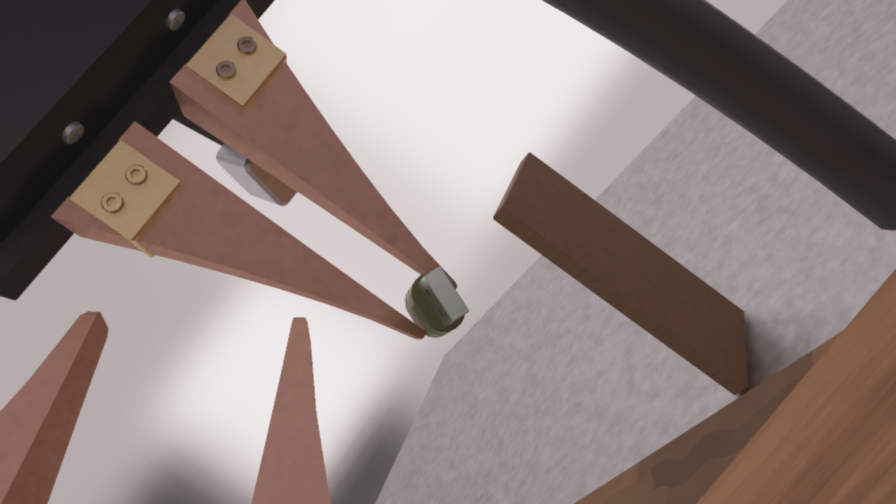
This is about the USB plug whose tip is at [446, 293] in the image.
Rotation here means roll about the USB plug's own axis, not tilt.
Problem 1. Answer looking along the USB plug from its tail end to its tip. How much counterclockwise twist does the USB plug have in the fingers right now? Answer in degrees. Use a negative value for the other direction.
23
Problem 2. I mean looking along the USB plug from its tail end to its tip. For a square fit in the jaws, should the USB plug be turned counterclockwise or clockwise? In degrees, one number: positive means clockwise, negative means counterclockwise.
23
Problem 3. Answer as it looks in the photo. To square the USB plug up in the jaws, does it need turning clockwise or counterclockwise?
counterclockwise
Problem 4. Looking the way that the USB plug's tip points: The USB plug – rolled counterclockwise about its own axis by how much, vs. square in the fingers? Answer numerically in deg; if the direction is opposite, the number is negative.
23
